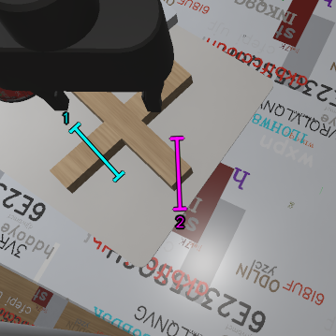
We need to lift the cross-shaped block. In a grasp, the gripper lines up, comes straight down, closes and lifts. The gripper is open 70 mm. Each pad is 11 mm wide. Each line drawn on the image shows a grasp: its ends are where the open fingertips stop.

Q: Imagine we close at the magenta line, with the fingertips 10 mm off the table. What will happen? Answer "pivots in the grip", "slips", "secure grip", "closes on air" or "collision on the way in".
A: slips
